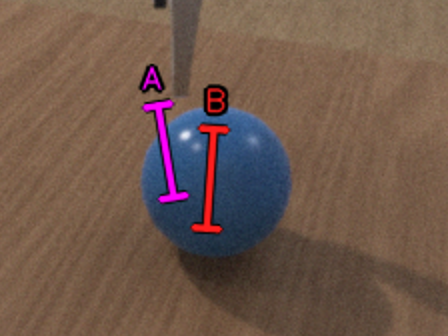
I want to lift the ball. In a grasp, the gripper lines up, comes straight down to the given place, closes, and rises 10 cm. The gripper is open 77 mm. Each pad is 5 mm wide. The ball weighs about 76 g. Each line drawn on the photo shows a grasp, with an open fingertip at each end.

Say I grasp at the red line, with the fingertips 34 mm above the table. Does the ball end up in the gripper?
Yes
